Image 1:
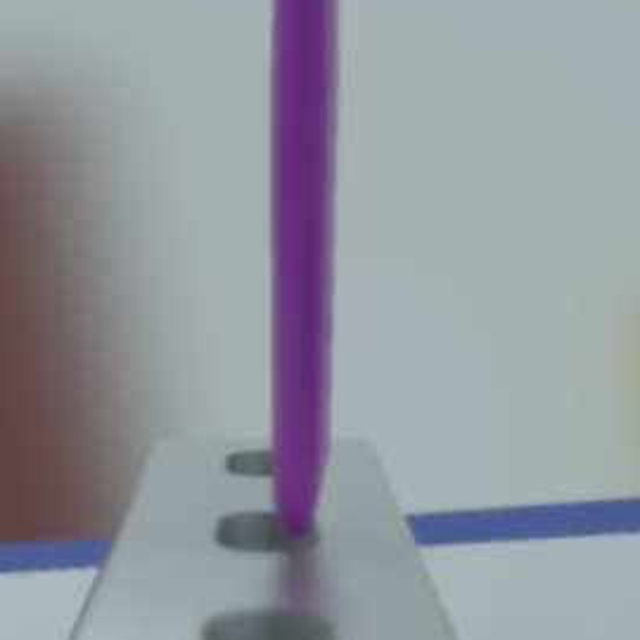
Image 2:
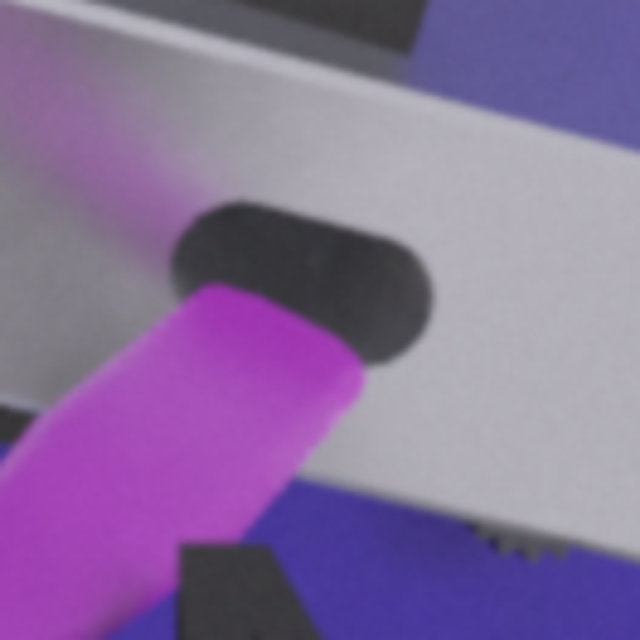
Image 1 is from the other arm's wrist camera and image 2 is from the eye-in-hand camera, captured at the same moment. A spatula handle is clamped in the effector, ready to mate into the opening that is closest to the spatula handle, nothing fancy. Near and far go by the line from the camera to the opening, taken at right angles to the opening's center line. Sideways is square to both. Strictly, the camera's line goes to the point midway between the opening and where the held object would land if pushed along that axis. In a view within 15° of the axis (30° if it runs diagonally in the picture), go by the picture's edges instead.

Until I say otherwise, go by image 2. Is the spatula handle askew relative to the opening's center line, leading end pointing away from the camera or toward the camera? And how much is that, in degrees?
away, 12.4°
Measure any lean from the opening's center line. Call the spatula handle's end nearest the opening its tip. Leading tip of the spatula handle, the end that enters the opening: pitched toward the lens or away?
Away
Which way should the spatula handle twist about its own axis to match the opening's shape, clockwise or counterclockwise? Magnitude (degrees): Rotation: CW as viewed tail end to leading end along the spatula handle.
counterclockwise, 8.4°
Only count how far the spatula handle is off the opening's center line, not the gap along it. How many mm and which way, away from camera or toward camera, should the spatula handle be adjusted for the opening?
2.1 mm toward the camera.
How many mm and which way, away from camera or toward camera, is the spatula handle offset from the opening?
2.1 mm away from the camera.
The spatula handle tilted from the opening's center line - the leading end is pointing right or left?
right
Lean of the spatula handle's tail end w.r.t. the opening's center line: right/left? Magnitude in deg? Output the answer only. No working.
left, 15.4°
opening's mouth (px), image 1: (267, 530)
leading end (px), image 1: (300, 515)
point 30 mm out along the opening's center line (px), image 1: (267, 153)
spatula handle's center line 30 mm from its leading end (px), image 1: (304, 155)
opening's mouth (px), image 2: (302, 285)
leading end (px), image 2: (289, 334)
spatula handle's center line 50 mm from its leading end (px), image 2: (55, 558)
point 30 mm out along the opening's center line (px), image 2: (370, 457)
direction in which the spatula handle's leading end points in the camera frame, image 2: [0.26, -0.28, 0.93]
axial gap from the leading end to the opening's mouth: 1.3 mm
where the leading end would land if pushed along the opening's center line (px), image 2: (287, 327)
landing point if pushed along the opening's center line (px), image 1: (300, 531)
